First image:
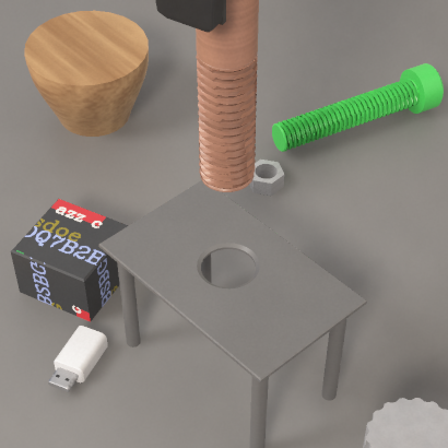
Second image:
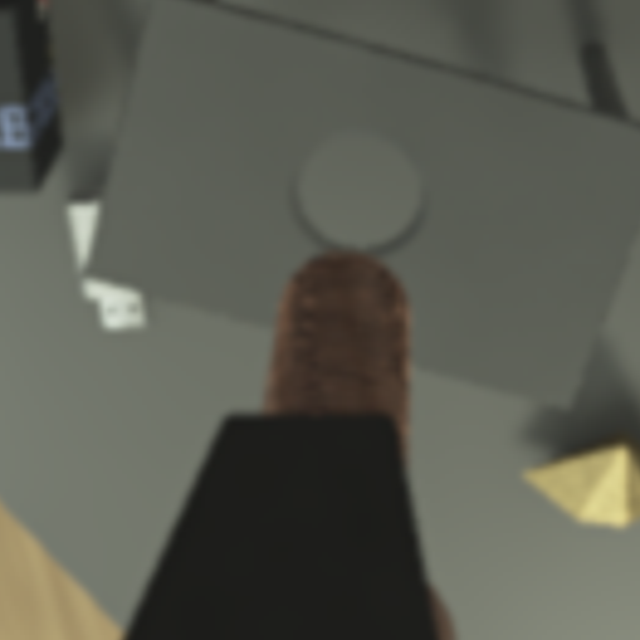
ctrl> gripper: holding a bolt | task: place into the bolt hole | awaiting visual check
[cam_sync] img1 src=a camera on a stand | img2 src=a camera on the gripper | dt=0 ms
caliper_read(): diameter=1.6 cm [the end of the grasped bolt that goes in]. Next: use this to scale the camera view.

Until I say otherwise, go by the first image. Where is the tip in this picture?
(227, 174)
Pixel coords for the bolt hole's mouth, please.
(228, 265)
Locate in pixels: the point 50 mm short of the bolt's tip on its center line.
(227, 20)
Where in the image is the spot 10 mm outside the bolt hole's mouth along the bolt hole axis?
(228, 242)
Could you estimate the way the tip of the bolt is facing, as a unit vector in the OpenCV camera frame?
[0.00, 0.59, 0.80]
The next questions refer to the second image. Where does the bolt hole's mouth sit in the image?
(359, 195)
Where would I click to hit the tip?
(345, 307)
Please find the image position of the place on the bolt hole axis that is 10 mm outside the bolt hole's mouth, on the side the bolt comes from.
(357, 223)
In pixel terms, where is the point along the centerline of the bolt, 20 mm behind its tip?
(338, 385)
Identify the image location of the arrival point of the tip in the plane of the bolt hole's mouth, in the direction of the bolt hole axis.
(355, 195)
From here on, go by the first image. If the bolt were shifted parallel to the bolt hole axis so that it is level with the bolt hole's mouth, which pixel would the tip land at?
(226, 264)
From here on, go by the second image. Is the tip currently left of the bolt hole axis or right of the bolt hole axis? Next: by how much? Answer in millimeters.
left, 0.5 mm
